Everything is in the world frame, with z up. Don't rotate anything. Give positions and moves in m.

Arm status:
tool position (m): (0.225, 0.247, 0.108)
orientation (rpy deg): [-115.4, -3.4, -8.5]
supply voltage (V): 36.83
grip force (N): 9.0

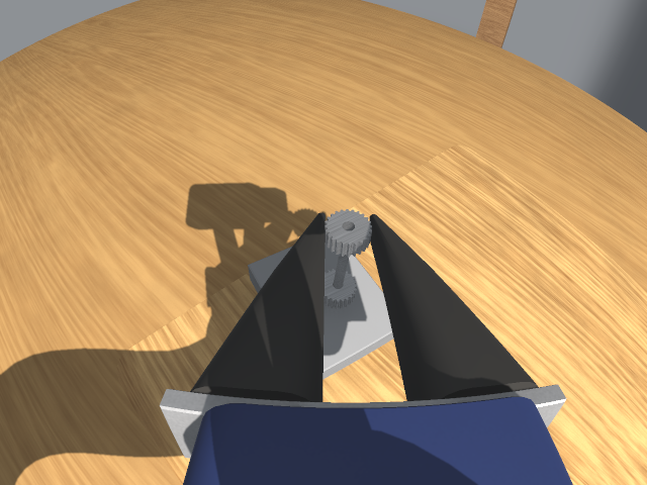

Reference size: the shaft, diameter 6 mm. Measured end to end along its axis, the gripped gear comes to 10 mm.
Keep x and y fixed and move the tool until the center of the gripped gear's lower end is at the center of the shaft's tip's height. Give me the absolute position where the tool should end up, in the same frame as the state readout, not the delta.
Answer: (0.225, 0.247, 0.092)

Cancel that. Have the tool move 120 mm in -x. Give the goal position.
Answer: (0.105, 0.247, 0.108)

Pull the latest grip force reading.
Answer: 9.0 N
